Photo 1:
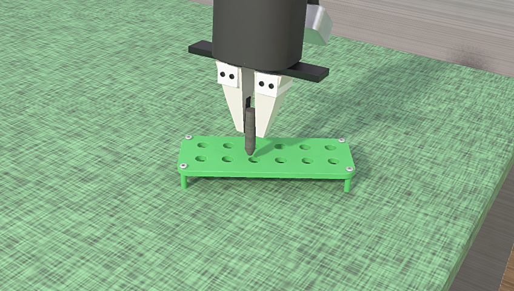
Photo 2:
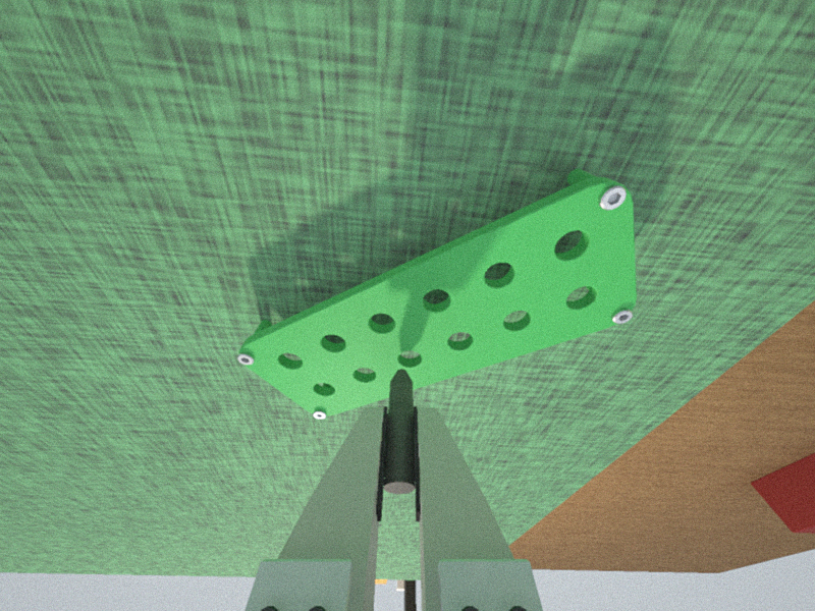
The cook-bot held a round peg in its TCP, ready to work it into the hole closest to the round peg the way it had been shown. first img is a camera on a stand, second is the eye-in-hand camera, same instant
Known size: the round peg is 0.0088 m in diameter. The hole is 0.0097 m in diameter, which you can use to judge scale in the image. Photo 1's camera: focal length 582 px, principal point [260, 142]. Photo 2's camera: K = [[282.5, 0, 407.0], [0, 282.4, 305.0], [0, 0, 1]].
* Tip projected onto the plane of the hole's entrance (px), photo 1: [249, 159]
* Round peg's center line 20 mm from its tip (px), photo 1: [250, 133]
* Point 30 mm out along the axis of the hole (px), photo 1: [255, 127]
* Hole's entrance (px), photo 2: [409, 359]
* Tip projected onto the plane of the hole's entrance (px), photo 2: [401, 362]
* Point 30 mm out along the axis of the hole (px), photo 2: [410, 430]
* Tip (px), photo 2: [401, 372]
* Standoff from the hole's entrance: 4.9 mm
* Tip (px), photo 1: [249, 154]
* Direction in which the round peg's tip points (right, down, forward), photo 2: [0.00, -0.62, 0.79]
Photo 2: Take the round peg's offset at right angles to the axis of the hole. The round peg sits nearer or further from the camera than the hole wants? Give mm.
Further, 2.0 mm.
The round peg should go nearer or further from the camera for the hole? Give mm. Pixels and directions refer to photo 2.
Nearer, 2.0 mm.
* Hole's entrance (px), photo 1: [254, 159]
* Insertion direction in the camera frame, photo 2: [0.00, -0.62, 0.78]
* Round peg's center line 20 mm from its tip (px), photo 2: [400, 419]
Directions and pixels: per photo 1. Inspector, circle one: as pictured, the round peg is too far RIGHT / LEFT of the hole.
Left
